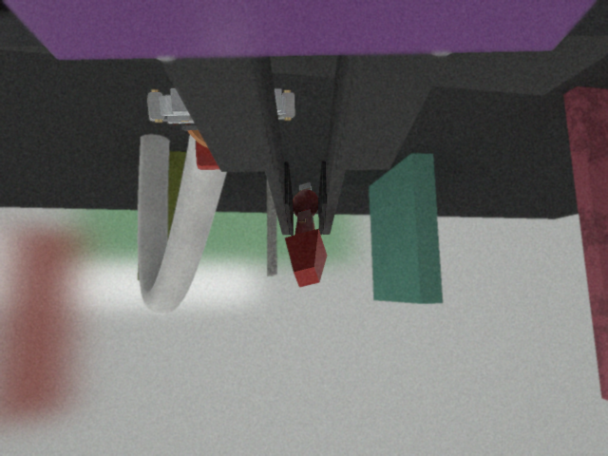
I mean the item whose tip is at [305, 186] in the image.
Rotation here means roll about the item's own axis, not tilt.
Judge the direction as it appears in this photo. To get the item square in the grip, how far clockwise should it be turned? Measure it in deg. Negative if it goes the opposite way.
16

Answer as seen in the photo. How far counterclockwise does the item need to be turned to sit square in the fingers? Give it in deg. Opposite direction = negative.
-16

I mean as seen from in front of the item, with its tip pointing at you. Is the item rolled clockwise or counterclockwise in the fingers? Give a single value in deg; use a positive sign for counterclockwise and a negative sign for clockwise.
-16
